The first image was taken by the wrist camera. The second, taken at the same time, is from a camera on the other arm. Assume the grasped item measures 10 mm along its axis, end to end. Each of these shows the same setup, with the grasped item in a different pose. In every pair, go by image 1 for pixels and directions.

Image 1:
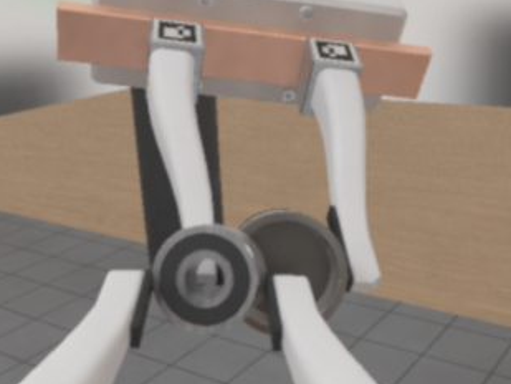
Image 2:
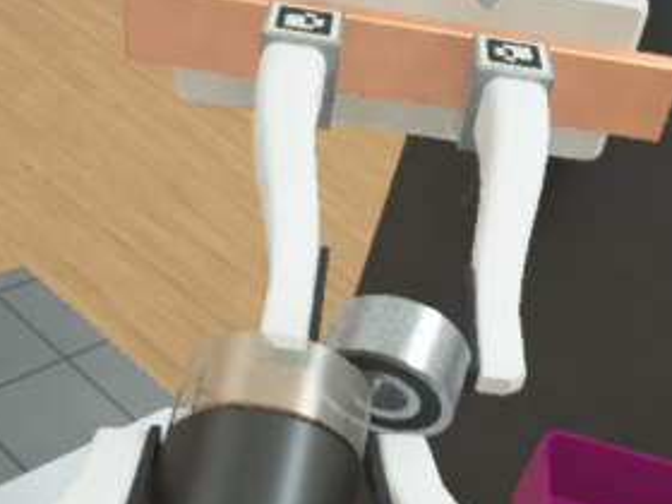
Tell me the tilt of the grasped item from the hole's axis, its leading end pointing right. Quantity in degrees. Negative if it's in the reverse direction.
10

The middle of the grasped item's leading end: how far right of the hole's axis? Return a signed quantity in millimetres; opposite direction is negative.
-15

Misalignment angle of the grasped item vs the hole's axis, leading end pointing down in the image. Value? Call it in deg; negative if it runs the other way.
2
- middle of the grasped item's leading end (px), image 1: (215, 275)

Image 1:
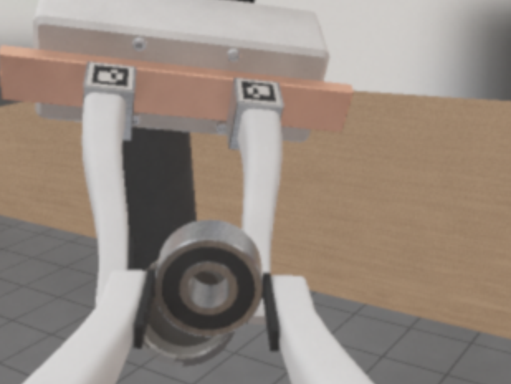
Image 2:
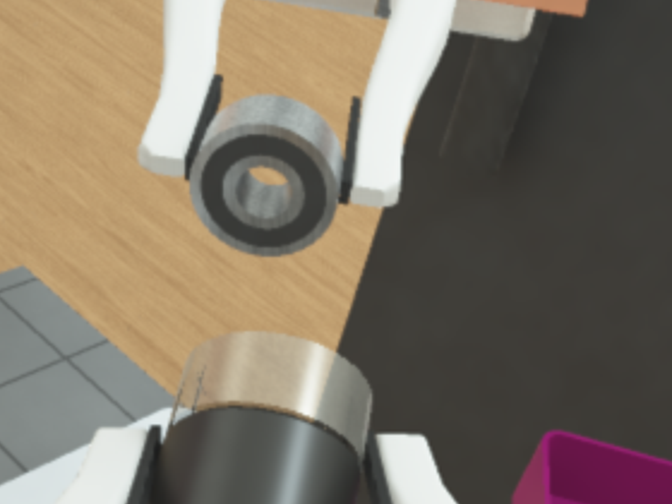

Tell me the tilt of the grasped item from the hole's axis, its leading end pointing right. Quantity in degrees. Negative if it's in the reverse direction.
-1

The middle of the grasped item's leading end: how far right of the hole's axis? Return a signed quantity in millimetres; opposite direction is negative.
8

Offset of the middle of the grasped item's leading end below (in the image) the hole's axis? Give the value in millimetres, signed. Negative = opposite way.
-14

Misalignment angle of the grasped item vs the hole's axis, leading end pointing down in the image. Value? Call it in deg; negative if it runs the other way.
-18
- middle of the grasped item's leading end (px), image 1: (210, 267)

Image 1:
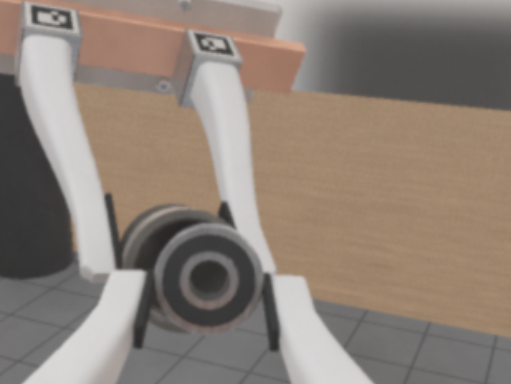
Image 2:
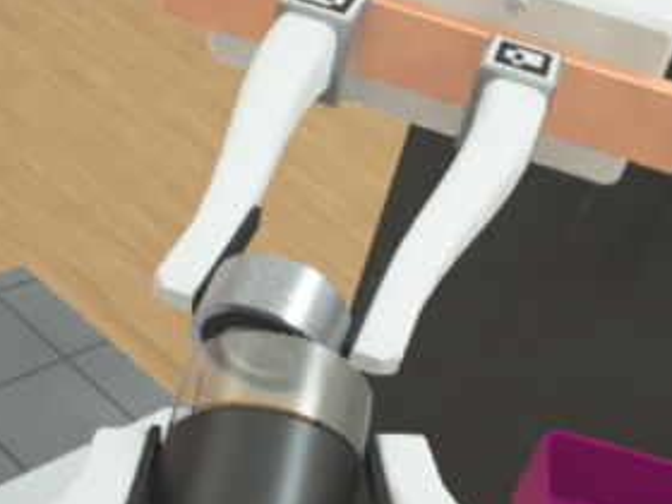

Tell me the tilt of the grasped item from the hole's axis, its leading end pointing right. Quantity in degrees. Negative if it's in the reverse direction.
10

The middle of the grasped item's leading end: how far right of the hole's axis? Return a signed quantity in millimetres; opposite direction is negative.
4

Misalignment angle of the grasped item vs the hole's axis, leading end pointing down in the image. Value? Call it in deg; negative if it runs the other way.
1
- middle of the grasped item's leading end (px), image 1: (209, 274)

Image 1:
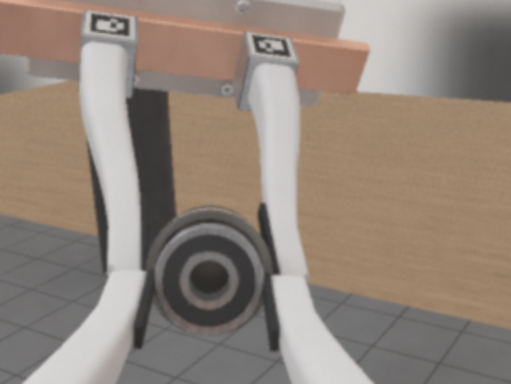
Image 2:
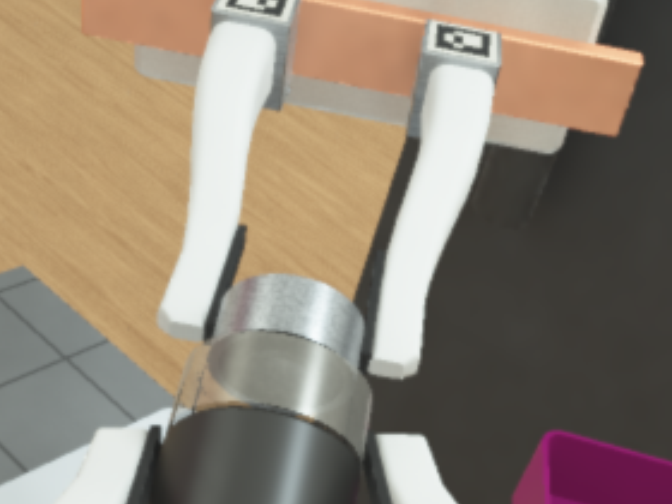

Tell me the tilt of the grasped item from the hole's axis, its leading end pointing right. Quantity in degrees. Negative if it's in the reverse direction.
0

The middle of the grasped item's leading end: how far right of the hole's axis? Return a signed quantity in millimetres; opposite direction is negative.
0

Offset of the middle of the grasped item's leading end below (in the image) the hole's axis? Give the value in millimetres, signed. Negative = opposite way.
0

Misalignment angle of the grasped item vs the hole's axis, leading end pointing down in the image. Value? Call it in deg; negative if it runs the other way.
0
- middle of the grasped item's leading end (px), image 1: (209, 274)

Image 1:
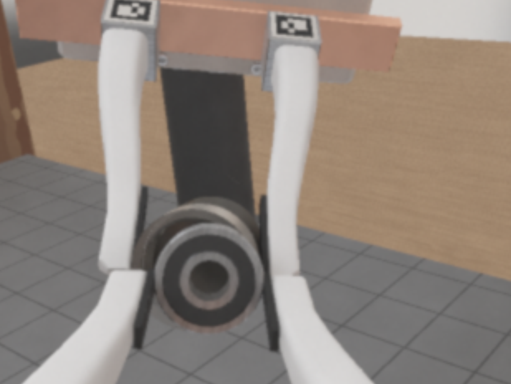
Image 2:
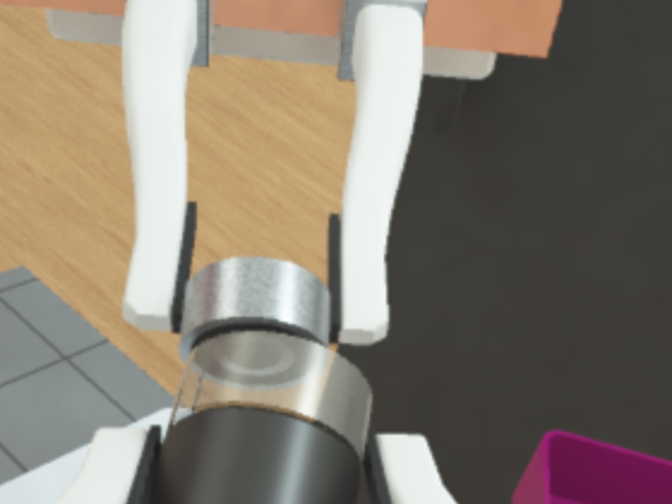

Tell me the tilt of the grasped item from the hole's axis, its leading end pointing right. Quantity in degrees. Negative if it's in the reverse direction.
-8

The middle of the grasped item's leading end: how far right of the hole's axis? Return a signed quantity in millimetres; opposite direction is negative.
4

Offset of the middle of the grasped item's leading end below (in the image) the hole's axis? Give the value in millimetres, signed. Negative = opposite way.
0

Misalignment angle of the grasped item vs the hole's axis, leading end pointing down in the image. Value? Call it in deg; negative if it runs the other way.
4
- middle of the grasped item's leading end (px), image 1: (209, 274)
